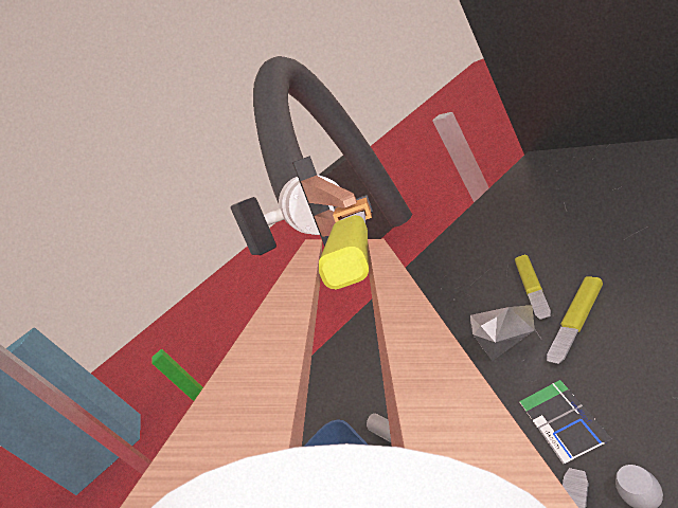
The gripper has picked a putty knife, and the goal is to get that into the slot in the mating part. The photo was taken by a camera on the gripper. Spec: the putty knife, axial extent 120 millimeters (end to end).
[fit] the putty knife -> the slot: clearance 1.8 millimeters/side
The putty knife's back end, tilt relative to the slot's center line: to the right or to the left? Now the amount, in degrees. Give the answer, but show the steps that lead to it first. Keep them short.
Tip at (352, 215)
50 mm back along its center line: (349, 230)
If it were straight, that would be at (350, 233)
The difference has a component of 0.4 px to the left
At about 1.88 px/mm, that's 0.4 / 1.88 = 0.2 mm
Its back end leans asin(0.2 / 50) = 0° that way
=> 0 degrees
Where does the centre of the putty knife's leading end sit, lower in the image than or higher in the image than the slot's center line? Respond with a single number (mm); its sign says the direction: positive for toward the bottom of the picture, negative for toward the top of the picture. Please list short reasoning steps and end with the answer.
Tip at (352, 215), slot at (352, 216)
Gap along the axis ≈ 22.8 mm
Pushed straight in, it lands at (353, 209)
Its miss has a component of 6.7 px toward the top of the picture
Scale that way ≈ 1.39 px/mm
Offset = 6.7 / 1.39 = 4.8 mm
=> -4.8
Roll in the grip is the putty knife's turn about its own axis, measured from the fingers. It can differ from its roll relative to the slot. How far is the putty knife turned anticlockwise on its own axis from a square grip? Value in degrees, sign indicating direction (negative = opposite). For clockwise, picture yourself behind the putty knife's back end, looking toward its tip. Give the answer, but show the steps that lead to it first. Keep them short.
Across its tip, its midline runs from (344, 218) to (360, 212)
Square in the fingers, that would run from (344, 215) to (361, 215)
So it's rolled about 21° anticlockwise
=> +21
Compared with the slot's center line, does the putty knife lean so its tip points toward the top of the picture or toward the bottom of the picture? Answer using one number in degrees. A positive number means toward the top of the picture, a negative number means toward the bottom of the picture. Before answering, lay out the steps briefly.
Tip at (352, 215)
50 mm back along its center line: (349, 230)
If it were straight, that would be at (350, 233)
The difference has a component of 2.4 px toward the top of the picture
At about 1.83 px/mm, that's 2.4 / 1.83 = 1.3 mm
Its back end leans asin(1.3 / 50) = 1° that way, so its tip points toward the bottom of the picture
=> -1
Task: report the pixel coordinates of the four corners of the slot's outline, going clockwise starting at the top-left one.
(337, 217), (364, 207), (367, 215), (340, 224)
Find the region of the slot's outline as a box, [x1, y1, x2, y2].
[337, 207, 367, 224]
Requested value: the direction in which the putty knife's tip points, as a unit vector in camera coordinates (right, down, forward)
[0.06, -0.26, 0.96]
